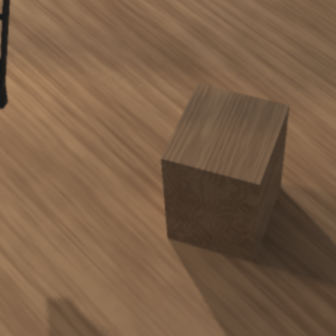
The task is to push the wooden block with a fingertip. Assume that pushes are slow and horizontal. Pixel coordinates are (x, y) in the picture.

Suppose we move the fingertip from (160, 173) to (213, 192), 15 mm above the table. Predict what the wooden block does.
It slides along with almost no turn.
